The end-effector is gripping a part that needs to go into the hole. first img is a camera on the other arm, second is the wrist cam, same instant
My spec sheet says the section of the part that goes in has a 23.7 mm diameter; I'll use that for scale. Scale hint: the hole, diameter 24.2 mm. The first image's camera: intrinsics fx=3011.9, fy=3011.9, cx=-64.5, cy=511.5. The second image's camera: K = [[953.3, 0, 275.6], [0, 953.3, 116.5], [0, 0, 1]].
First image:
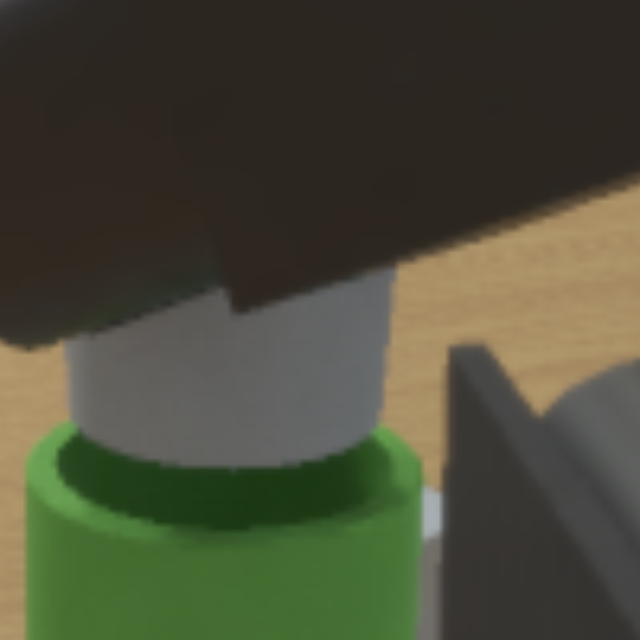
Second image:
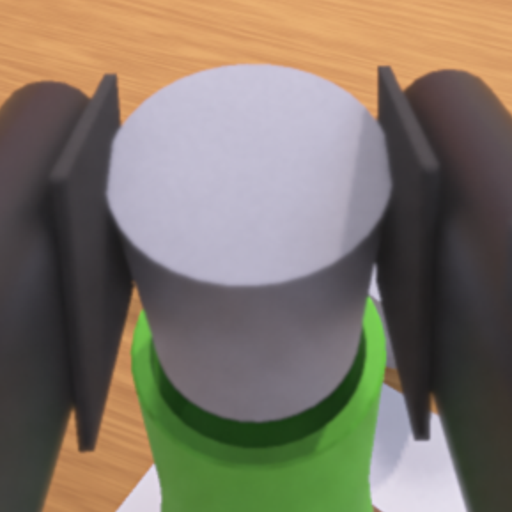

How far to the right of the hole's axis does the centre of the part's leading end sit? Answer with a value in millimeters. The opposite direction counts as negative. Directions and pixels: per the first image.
0
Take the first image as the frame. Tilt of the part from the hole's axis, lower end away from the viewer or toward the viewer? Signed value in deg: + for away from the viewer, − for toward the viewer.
0
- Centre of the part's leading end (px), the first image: (224, 408)
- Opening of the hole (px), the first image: (223, 461)
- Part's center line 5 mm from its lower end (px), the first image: (225, 342)
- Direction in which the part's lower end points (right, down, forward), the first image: [0.02, 0.92, 0.40]
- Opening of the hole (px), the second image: (258, 343)
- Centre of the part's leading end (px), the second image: (257, 324)
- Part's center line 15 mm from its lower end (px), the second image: (253, 243)
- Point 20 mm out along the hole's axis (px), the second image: (252, 238)
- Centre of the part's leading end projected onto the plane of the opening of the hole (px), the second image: (258, 343)
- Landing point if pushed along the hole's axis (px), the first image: (223, 461)
